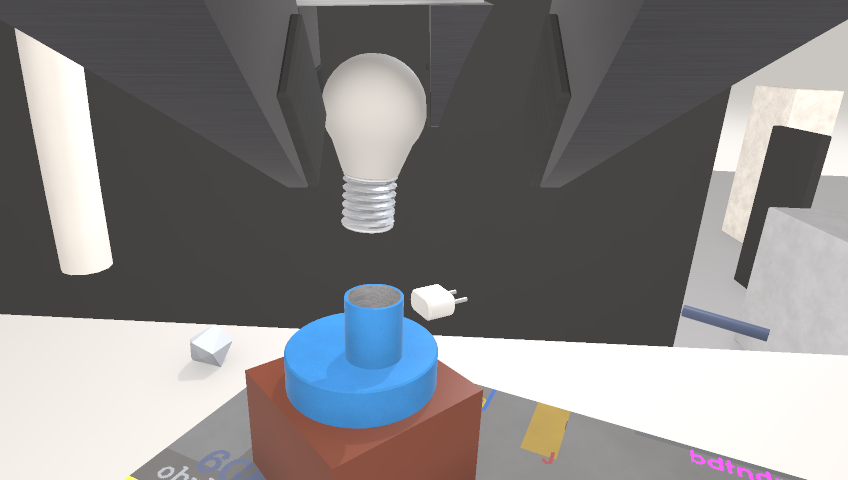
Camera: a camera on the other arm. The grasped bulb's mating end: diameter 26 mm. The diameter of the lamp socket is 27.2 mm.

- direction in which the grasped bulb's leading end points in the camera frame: [-0.09, 0.93, 0.34]
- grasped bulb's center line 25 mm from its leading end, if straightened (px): (367, 174)
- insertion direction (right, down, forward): [-0.04, 0.94, 0.33]
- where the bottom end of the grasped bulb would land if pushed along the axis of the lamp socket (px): (367, 296)
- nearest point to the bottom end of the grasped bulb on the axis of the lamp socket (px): (374, 225)

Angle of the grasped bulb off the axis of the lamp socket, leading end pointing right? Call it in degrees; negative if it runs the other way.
-3

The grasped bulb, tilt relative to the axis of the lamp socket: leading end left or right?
left
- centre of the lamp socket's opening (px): (374, 296)
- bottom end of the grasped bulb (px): (367, 224)
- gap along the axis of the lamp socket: 38.1 mm
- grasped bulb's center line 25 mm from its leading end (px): (370, 174)
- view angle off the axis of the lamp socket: 64°

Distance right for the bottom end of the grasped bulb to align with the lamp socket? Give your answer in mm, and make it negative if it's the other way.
3.4

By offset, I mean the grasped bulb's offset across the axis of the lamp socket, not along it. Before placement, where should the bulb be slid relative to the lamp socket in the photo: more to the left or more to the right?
It should be slid more to the right.
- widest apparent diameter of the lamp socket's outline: 53 px
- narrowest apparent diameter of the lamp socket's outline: 23 px
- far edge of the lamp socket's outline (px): (374, 285)
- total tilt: 3°
